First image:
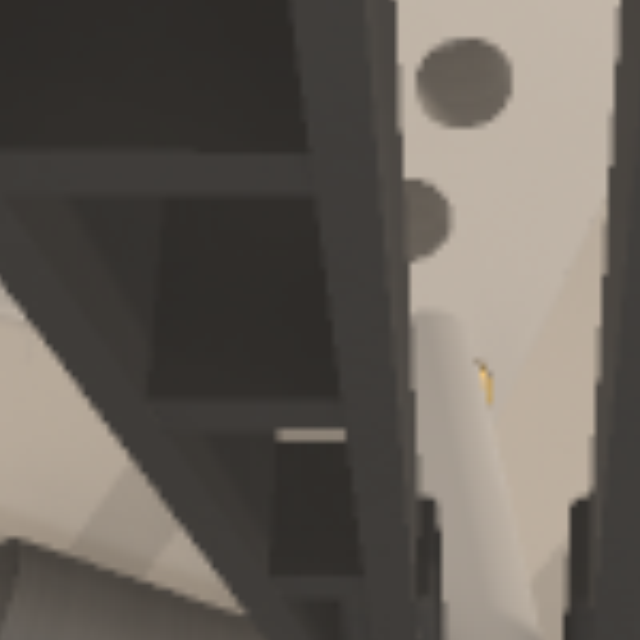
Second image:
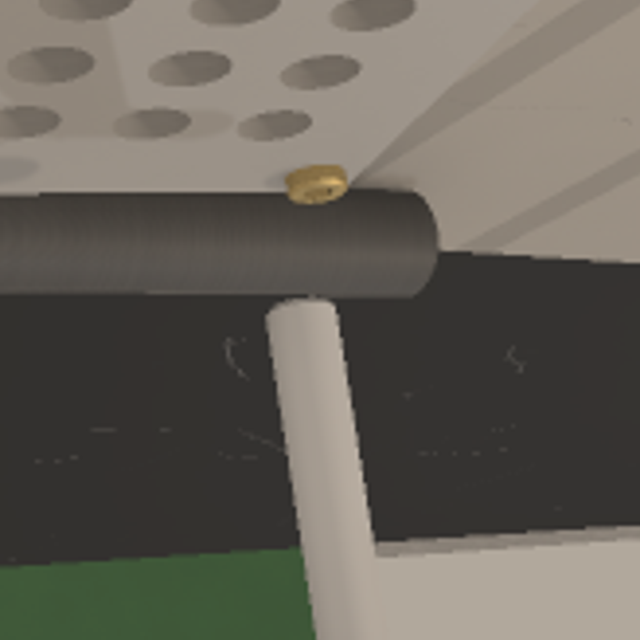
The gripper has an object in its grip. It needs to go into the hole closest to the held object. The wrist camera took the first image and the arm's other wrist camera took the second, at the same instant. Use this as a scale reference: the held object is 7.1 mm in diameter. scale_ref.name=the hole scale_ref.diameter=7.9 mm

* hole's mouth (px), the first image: (405, 221)
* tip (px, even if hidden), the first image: (426, 344)
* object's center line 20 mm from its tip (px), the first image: (458, 500)
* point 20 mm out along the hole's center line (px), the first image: (432, 354)
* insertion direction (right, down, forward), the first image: [-0.14, -0.66, 0.73]
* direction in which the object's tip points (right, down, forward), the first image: [-0.14, -0.66, 0.73]
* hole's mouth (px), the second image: (274, 126)
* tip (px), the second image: (299, 306)
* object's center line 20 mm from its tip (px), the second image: (330, 501)
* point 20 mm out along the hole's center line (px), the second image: (304, 318)
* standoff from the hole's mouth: 18.7 mm
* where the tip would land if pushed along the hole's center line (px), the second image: (271, 126)
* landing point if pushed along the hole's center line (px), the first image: (401, 220)
